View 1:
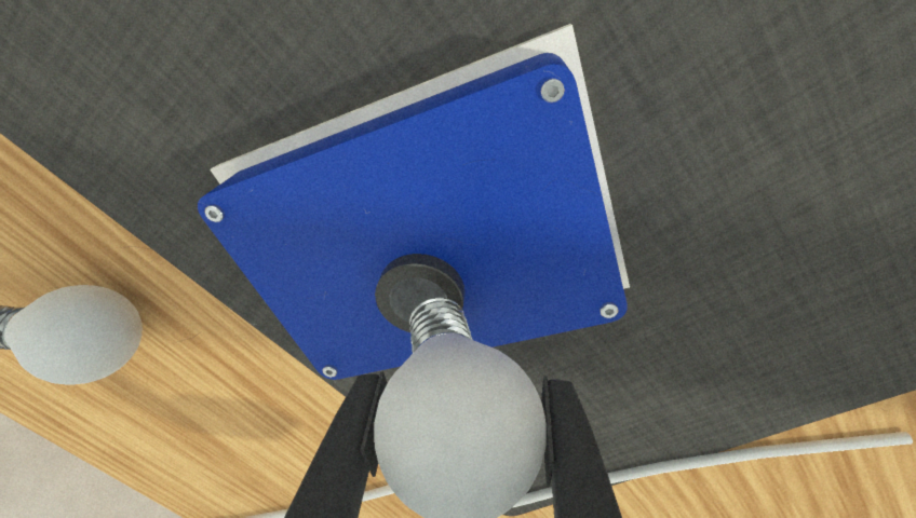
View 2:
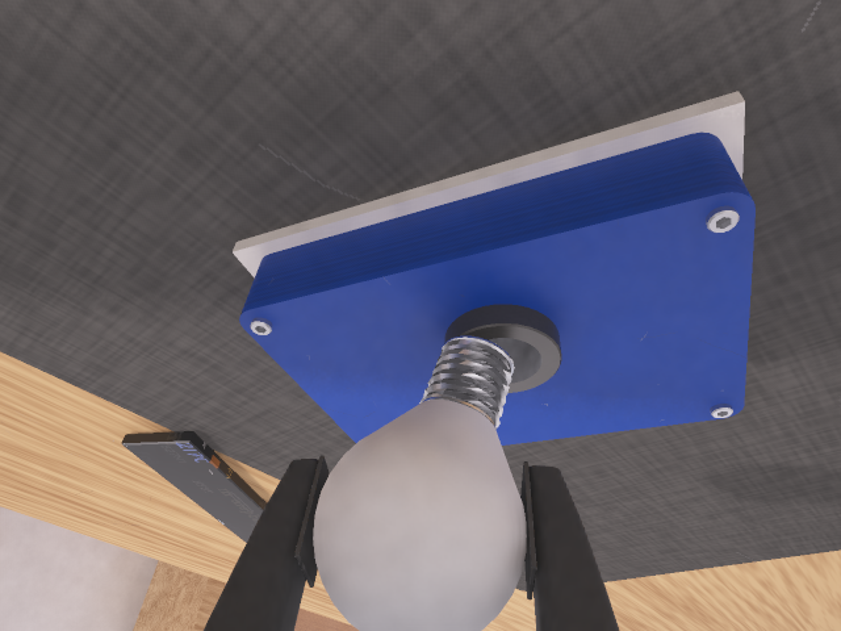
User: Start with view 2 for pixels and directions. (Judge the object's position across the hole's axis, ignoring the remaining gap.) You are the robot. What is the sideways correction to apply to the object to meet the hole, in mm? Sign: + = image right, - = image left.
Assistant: +5.3 mm

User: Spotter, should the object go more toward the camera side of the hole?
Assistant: No

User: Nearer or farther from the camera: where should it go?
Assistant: farther

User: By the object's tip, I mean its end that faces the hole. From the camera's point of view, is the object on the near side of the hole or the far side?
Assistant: The near side.

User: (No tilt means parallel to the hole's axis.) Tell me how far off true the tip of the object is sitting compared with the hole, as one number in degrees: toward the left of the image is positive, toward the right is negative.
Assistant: -16°

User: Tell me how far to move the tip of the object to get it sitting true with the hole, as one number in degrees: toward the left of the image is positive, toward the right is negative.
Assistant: 16°
